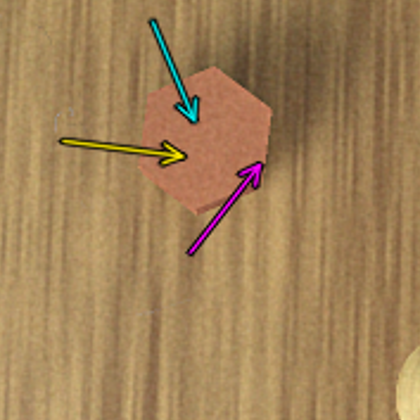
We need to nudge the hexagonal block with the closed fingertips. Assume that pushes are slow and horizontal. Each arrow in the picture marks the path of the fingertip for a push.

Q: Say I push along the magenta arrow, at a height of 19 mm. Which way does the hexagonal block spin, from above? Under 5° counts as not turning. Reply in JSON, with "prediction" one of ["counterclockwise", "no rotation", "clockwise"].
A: {"prediction": "counterclockwise"}
